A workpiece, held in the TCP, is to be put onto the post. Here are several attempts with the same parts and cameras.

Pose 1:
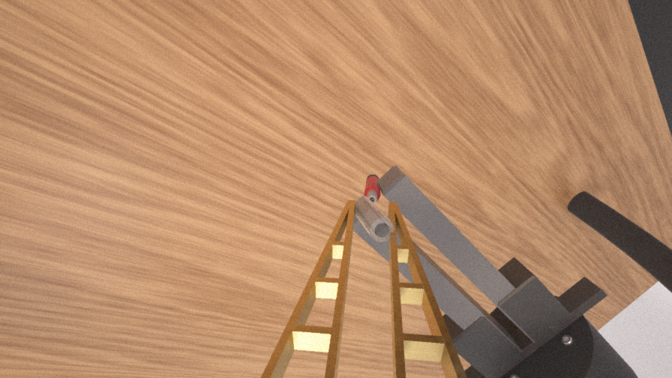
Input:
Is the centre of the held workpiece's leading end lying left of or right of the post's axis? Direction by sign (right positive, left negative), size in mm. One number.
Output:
-3.9
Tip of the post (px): [372, 199]
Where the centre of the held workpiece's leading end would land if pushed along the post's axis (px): [362, 200]

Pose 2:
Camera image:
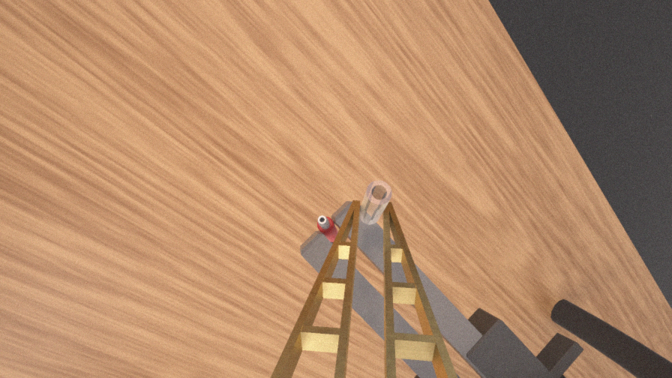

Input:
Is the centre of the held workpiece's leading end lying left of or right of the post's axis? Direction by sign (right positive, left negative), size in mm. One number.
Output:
18.7
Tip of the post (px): [322, 219]
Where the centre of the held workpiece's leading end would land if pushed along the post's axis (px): [368, 219]

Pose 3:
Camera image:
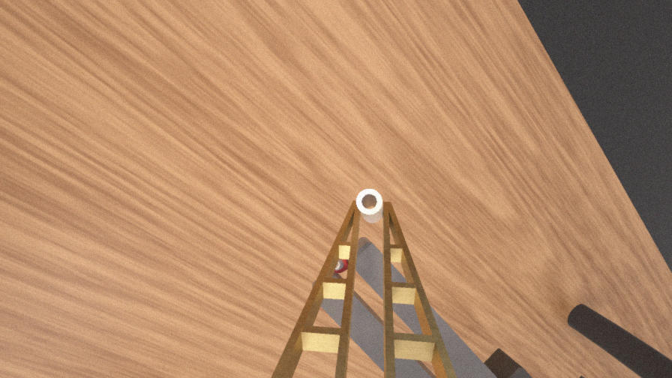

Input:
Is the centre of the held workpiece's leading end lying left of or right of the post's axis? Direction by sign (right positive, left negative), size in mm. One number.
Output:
14.4
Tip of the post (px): [335, 264]
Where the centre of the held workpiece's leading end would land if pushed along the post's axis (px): [372, 215]

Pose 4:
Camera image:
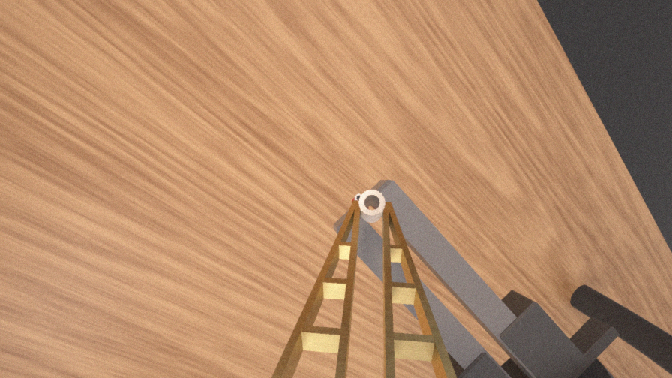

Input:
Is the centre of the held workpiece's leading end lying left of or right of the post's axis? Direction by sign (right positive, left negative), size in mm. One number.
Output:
4.8
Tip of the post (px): [359, 198]
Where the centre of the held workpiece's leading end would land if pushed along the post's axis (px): [371, 215]
